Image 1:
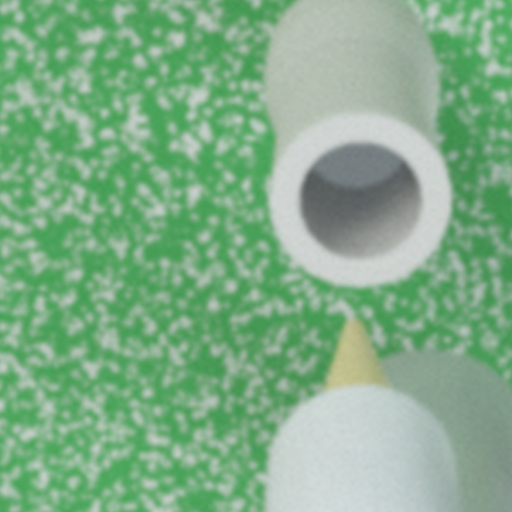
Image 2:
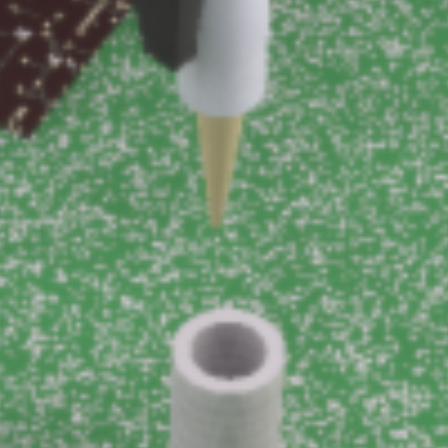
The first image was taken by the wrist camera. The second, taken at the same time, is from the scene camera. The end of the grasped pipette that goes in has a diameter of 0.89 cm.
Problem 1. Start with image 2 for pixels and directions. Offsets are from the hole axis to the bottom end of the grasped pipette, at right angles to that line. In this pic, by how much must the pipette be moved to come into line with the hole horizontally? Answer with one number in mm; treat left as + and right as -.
-3 mm
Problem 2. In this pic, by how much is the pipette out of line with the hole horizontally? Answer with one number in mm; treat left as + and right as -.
+3 mm
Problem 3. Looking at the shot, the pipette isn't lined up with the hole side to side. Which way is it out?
Left
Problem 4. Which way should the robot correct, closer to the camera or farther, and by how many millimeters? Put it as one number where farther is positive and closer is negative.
-4 mm
